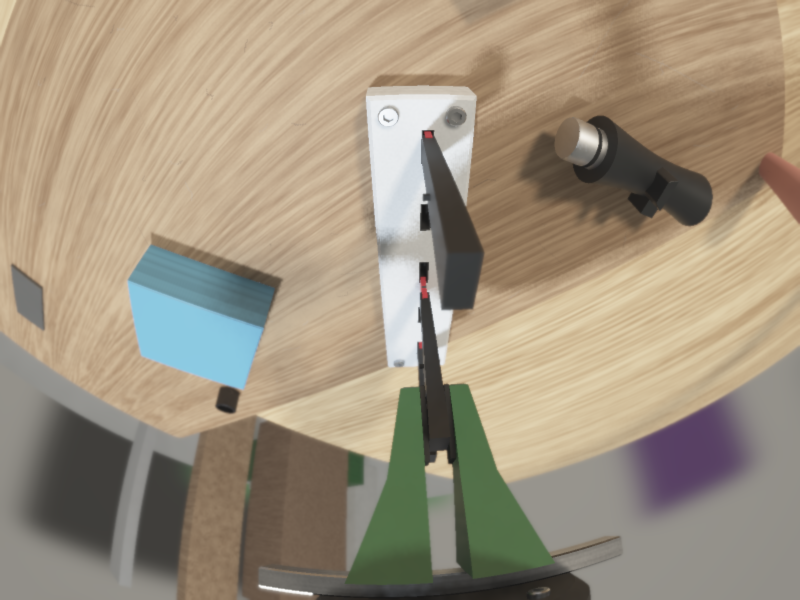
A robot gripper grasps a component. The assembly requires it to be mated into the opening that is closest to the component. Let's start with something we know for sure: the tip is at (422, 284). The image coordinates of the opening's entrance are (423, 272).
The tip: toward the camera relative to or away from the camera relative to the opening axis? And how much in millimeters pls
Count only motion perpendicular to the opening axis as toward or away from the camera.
Away, 5.9 mm

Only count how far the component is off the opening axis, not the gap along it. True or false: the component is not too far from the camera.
False

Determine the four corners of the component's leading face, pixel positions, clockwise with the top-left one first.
(420, 277), (425, 276), (424, 292), (420, 292)

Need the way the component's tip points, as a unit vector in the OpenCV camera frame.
[-0.03, -0.74, 0.67]

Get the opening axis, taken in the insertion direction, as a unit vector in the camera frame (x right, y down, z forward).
[-0.03, -0.74, 0.67]

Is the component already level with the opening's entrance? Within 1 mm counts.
Yes

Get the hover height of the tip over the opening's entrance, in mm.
0.1 mm

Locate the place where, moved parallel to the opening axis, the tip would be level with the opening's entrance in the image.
(422, 284)

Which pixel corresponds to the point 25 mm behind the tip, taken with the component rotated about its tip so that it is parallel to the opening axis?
(428, 340)
